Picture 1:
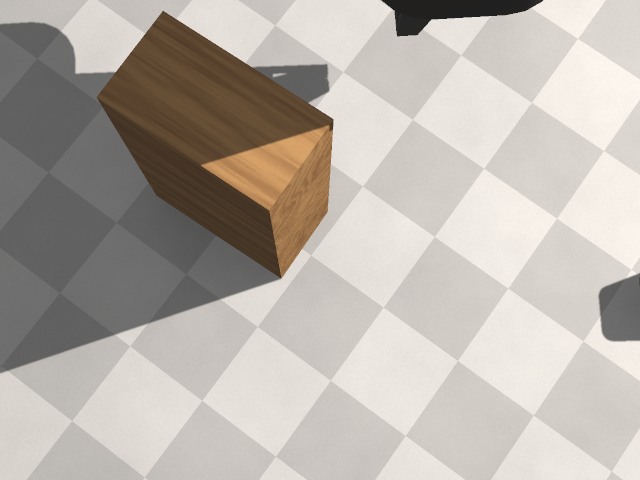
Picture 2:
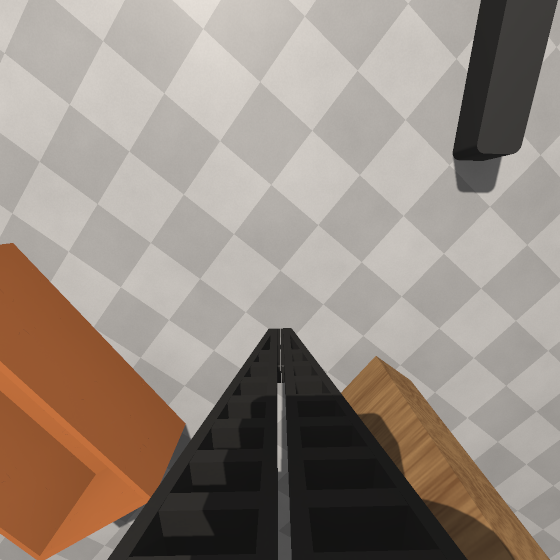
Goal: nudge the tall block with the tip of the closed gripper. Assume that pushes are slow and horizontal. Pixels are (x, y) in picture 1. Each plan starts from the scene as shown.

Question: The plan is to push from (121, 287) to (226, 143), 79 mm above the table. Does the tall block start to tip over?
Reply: Yes.

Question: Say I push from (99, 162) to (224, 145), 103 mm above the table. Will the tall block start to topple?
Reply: Yes
